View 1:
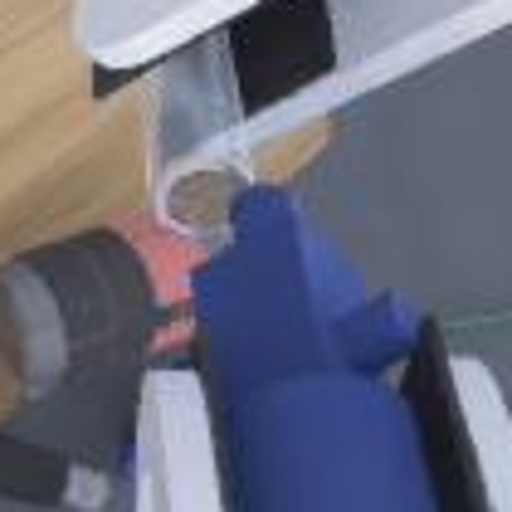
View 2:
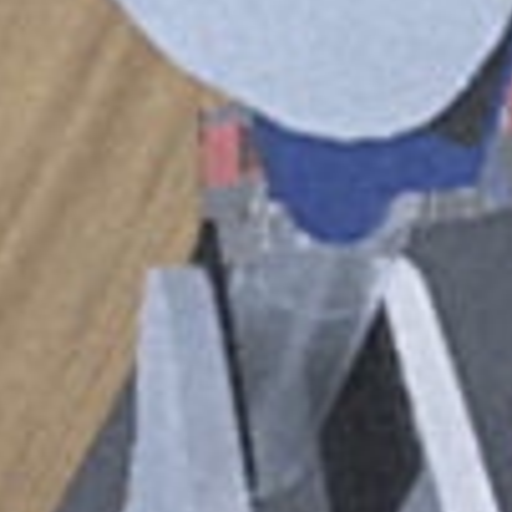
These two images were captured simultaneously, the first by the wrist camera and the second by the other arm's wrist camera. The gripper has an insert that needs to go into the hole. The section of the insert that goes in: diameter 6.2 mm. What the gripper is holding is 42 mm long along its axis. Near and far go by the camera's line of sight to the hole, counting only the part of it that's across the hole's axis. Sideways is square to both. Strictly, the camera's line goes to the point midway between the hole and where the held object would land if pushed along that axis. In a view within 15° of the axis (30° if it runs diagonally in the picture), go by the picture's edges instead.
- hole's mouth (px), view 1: [203, 199]
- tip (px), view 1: [262, 207]
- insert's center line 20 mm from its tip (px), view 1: [297, 382]
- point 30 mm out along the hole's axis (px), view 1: [235, 458]
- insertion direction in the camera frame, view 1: [0.02, -0.58, 0.82]
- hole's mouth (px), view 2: [349, 164]
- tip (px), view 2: [334, 203]
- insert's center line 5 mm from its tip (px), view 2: [347, 149]
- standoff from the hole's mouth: 2.6 mm
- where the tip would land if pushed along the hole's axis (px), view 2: [325, 229]
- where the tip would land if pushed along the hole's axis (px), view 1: [258, 188]
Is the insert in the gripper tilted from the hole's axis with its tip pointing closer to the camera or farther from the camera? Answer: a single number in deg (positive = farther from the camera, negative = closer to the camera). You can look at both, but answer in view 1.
-4
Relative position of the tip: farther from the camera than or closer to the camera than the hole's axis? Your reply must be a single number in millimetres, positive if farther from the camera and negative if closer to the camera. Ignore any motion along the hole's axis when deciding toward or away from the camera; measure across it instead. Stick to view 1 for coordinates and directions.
-0.3
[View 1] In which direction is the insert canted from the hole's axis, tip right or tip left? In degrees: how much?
1° left
